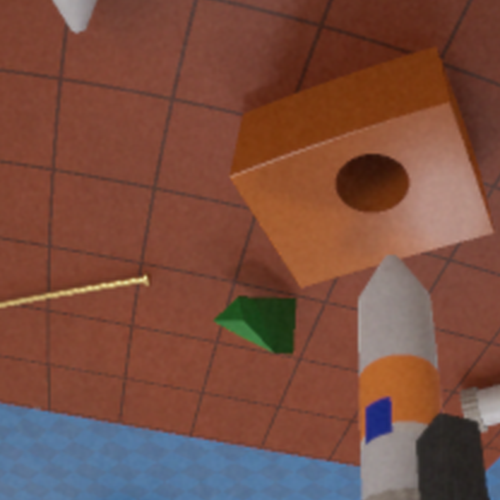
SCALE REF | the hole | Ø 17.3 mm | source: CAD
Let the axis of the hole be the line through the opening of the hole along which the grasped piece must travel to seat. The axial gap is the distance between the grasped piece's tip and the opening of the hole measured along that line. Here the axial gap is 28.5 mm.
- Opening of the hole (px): [372, 184]
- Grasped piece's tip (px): [391, 260]
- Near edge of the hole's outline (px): [370, 153]
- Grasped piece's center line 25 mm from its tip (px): [397, 353]
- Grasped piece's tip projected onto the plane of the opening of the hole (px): [385, 179]
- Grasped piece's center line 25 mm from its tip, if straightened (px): [397, 353]
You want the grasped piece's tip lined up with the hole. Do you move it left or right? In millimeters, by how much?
3 mm left
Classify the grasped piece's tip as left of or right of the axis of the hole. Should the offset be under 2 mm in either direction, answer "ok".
Right
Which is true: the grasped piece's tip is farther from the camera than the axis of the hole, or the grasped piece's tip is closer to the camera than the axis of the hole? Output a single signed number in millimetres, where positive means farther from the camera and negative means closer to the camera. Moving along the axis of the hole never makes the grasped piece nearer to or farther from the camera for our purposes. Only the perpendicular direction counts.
-1
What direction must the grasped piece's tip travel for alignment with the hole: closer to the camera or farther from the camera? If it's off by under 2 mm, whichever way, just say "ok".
ok
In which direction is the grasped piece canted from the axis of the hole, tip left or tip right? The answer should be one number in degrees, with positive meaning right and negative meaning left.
0
